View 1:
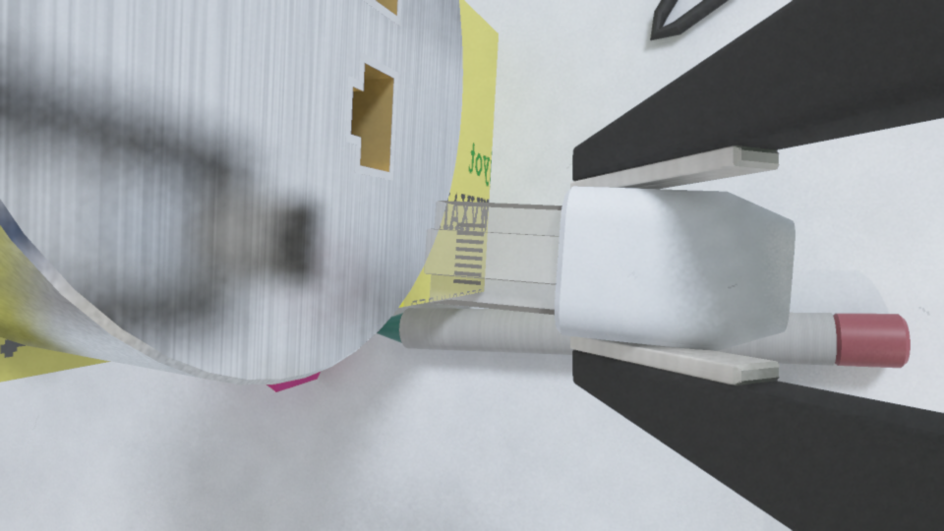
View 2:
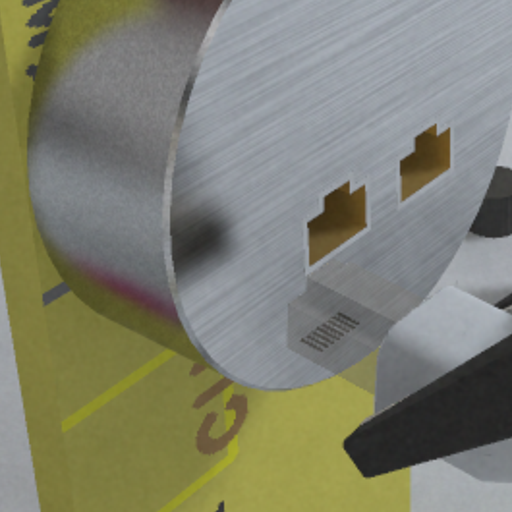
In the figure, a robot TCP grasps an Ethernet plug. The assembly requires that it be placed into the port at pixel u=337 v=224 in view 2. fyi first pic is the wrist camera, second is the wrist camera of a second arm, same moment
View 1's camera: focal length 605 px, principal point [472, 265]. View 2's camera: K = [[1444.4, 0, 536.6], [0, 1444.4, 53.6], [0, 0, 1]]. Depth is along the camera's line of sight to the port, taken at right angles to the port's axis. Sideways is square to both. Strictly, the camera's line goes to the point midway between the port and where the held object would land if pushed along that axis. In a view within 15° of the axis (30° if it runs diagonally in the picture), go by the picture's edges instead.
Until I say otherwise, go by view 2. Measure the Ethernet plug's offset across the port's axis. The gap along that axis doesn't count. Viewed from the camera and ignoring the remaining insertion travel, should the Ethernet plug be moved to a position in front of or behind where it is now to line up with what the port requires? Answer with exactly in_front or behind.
behind

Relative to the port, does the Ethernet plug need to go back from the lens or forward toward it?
Back from the lens, 12.0 mm.

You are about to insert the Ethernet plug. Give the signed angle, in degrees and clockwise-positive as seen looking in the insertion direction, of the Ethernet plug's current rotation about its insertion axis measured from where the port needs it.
+2°

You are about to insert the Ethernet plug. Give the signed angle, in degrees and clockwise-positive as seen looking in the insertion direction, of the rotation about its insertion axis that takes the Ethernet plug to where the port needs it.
-2°

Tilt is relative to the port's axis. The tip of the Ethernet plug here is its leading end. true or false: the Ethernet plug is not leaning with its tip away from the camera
true

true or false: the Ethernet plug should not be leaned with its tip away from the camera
false

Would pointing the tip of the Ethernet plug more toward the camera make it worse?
Yes

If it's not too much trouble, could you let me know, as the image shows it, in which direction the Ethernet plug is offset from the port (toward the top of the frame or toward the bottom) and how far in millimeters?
Toward the bottom of the frame, 10.3 mm

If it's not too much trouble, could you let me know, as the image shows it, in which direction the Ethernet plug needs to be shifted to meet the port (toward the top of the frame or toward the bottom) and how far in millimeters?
Toward the top of the frame, 10.3 mm

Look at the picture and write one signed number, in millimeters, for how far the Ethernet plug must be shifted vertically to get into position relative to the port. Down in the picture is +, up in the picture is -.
-10.3 mm

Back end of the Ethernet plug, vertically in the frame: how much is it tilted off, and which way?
3°, down

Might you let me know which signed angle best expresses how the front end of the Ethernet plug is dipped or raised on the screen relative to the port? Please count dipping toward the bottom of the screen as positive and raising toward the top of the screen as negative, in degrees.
-3°
